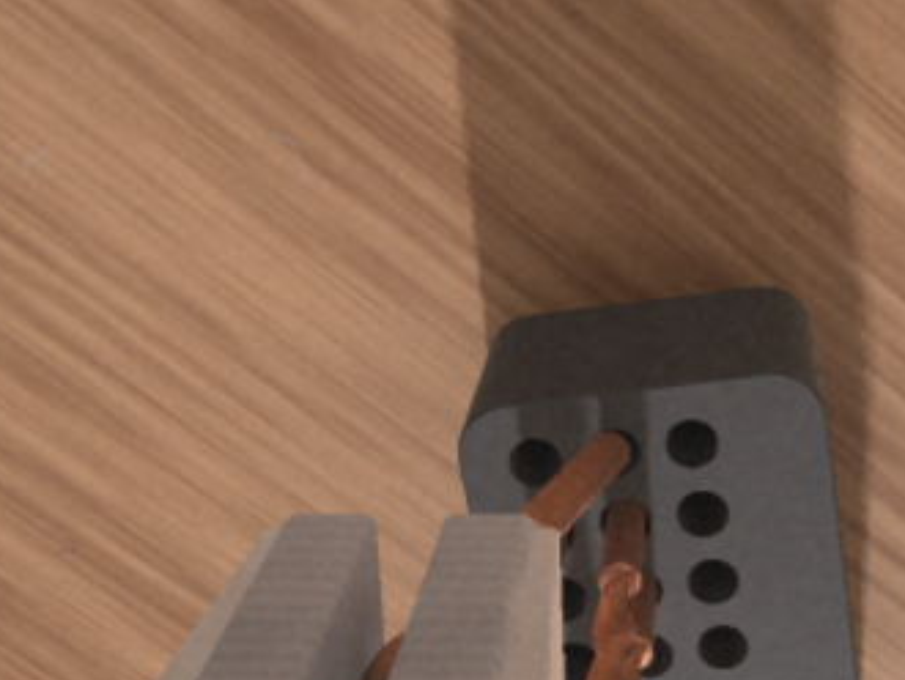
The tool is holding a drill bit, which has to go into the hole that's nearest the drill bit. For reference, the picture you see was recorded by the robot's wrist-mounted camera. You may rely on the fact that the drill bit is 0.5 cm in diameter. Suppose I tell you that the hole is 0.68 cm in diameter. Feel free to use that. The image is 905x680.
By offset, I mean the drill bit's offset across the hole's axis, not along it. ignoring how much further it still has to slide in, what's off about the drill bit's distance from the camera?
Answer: it's too close

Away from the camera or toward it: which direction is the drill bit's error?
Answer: Toward the camera.

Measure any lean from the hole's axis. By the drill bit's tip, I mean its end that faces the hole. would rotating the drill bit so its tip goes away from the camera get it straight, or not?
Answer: no

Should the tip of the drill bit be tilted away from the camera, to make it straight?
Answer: No

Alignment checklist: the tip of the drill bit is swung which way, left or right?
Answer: right

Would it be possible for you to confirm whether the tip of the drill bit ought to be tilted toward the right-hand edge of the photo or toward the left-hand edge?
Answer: It ought to be tilted toward the left-hand edge.
